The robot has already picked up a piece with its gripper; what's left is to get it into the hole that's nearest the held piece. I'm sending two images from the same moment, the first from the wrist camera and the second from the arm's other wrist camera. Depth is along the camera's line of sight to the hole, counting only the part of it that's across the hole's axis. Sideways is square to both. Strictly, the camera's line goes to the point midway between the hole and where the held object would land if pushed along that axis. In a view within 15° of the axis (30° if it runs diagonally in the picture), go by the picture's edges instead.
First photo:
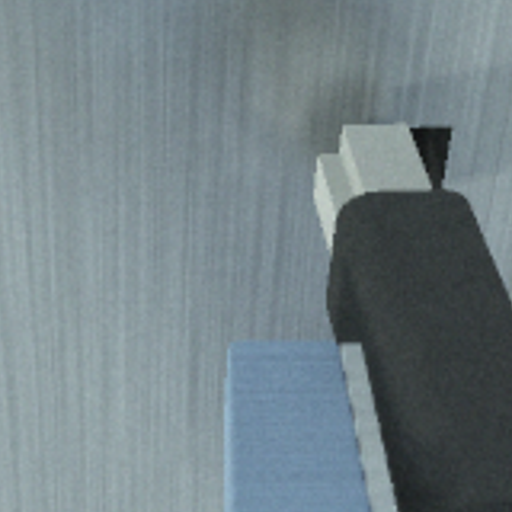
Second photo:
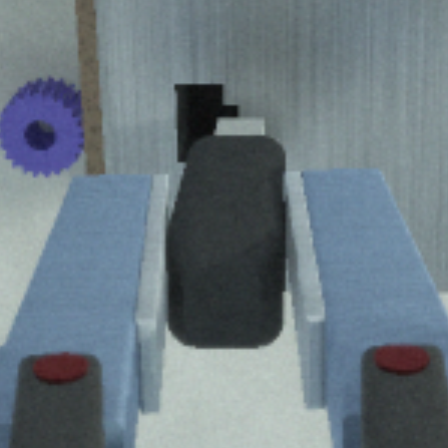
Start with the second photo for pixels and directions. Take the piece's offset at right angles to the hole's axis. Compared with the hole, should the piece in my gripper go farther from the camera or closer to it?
It should go closer to the camera.

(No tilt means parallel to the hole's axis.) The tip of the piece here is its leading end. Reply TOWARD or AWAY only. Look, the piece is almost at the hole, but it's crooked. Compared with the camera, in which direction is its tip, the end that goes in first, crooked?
AWAY

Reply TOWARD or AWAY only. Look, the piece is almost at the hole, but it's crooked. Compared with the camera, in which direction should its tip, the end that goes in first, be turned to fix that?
TOWARD

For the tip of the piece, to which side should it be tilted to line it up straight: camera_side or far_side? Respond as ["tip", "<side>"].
["tip", "camera_side"]

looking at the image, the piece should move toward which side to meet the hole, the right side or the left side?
the left side

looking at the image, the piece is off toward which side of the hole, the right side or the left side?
the right side
